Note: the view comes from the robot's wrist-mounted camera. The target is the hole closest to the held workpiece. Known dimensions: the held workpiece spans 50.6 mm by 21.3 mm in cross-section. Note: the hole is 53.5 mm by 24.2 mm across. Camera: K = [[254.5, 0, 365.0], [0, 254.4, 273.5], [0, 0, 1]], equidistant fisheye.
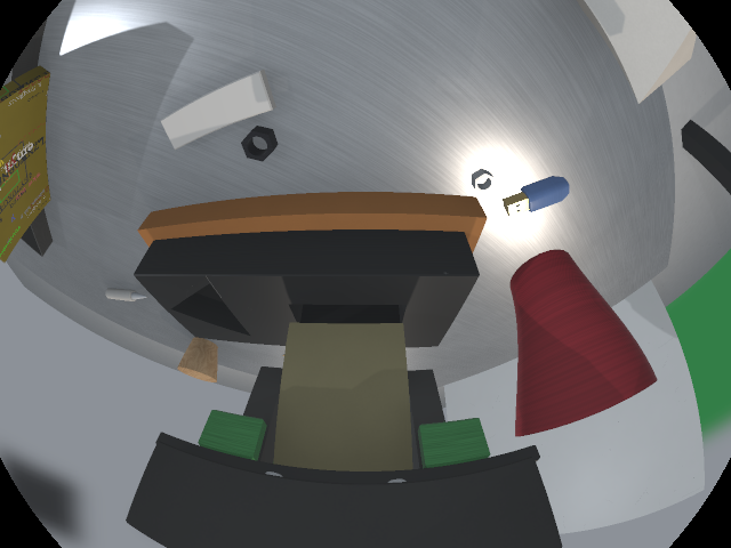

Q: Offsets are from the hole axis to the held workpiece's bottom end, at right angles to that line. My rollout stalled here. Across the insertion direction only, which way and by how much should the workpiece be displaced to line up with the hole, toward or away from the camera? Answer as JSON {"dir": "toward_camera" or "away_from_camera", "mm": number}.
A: {"dir": "toward_camera", "mm": 1.7}

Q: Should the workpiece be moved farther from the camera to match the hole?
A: No

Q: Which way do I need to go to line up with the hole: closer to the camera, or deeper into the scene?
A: Closer to the camera.
